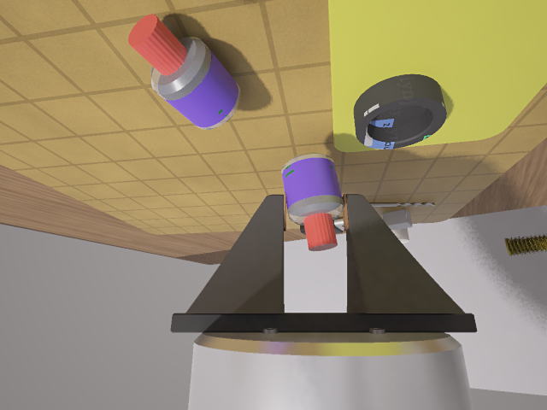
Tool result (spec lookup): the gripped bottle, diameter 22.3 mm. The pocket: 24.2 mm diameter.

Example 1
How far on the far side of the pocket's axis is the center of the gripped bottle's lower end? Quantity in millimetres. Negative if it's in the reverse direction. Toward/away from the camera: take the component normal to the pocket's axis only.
4.1
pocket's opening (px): (399,126)
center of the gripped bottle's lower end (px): (306,163)
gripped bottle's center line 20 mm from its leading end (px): (315,207)
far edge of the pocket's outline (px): (396,143)
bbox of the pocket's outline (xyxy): [367, 106, 432, 143]
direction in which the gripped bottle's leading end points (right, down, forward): [-0.14, -0.92, 0.37]
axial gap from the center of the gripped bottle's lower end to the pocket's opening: 8.8 mm
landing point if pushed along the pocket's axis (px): (306,146)
